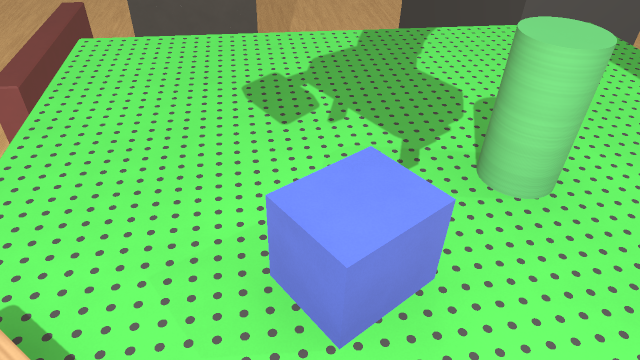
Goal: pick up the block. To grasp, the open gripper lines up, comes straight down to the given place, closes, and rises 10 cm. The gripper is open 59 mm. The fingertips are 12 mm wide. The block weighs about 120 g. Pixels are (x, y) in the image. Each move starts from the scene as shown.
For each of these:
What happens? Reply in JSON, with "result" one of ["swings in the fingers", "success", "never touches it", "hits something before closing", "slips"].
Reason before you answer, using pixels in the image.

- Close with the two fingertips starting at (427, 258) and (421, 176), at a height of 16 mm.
Way in: a finger hits the block at (439, 211).
Answer: {"result": "hits something before closing"}

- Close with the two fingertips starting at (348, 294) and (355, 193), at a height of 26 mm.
Way in: a finger hits the block at (370, 153).
Answer: {"result": "hits something before closing"}

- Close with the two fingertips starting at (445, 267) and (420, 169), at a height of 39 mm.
Way in: clear.
The fingers overlap it by 8 mm from their tips.
They meet a corner or a slope.
That's too steep for friction to hold.
Answer: {"result": "slips"}

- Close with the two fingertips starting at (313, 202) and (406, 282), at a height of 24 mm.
Way in: clear.
The fingers overlap it by 24 mm from their tips.
Width at the pads: 47 mm
Once gripped, the pads press on it head-on.
Weight: about 120 g
Center of mass: (356, 239), 1 mm horizontally from the middle of where it's gripped
The pads can hold that.
Answer: {"result": "success"}

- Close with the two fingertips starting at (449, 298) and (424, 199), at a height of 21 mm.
Way in: clear.
The fingers overlap it by 27 mm from their tips.
They meet a corner or a slope.
That's too steep for friction to hold.
Answer: {"result": "slips"}

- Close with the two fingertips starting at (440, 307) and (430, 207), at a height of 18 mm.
Way in: clear.
The fingers overlap it by 29 mm from their tips.
They meet a corner or a slope.
That's too steep for friction to hold.
Answer: {"result": "slips"}
